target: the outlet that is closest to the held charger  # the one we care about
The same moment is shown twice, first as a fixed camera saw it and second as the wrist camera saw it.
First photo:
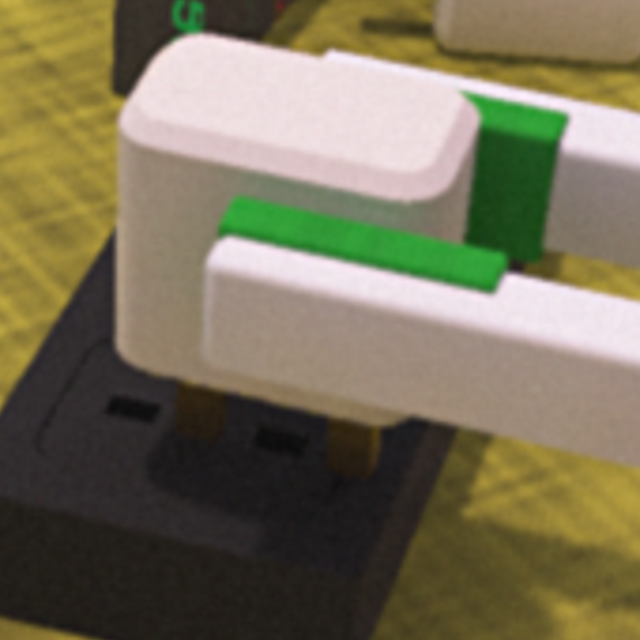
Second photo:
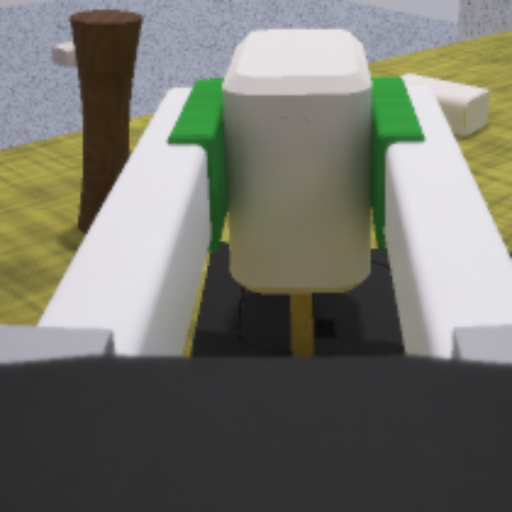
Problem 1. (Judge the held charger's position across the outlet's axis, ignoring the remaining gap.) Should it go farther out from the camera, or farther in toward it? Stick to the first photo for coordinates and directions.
Farther out from the camera, 7 mm.
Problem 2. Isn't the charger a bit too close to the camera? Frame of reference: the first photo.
Yes
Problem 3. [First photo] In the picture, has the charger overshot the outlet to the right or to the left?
It has overshot to the right.
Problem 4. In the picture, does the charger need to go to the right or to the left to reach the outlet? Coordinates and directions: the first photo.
It needs to go to the left.
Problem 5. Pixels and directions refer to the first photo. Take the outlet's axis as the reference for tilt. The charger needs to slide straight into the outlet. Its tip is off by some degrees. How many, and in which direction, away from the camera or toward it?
4 degrees, away from the camera.
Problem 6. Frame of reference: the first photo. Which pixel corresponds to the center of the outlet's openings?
(205, 423)
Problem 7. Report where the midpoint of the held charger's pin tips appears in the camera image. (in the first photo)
(274, 450)
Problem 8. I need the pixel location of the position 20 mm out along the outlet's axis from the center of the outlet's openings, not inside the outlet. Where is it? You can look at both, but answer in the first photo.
(213, 304)
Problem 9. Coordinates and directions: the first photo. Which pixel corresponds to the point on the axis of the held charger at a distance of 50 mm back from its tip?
(297, 144)
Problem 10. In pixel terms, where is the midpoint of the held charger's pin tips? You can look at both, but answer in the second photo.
(303, 322)
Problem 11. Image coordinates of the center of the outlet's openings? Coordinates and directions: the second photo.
(321, 301)
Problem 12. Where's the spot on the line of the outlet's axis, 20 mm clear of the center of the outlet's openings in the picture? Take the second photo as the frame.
(327, 216)
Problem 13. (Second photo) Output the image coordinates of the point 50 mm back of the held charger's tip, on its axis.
(298, 83)
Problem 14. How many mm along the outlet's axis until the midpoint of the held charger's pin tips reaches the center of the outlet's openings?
1 mm
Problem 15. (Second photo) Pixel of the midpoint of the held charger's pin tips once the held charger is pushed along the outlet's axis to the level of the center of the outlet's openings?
(303, 327)
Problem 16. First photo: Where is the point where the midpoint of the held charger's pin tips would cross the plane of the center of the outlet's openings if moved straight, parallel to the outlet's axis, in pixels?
(274, 456)
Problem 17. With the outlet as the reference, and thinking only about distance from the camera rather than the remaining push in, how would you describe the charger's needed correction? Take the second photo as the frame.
Further from the camera
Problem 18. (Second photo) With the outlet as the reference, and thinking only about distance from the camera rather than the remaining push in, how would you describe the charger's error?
Closer to the camera than the target
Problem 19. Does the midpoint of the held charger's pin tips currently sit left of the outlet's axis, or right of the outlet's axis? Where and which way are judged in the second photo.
left
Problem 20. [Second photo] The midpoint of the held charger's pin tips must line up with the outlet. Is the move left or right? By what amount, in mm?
right, 3 mm
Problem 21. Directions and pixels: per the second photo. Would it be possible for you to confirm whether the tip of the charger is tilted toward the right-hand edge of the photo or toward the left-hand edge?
It is tilted toward the right-hand edge.
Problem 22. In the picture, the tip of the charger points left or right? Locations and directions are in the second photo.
right
